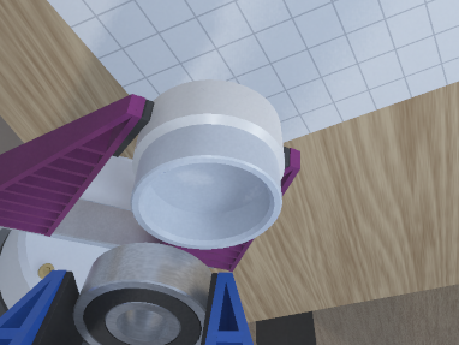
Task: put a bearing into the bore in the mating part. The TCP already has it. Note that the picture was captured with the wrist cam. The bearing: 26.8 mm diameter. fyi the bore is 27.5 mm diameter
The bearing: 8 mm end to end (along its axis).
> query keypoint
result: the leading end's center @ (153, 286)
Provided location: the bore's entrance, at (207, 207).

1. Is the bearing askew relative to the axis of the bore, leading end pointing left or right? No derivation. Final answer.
Right

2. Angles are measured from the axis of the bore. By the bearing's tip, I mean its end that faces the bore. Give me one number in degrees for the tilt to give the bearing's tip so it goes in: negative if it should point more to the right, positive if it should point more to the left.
+6°

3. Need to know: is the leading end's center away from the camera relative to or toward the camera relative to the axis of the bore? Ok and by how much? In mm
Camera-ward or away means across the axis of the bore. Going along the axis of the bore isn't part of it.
Away, 11.8 mm

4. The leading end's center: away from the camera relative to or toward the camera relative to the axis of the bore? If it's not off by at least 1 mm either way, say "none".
Away

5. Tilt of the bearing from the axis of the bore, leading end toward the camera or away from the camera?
Away

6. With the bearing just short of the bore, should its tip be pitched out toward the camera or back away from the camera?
Out toward the camera

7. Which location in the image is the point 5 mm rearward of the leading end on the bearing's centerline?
(147, 309)

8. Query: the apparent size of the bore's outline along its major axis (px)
127 px

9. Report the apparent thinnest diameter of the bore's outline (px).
78 px

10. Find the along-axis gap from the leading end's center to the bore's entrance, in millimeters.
11.2 mm

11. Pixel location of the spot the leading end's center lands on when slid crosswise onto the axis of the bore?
(204, 256)

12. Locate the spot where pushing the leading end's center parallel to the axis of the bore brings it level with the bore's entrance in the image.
(160, 237)
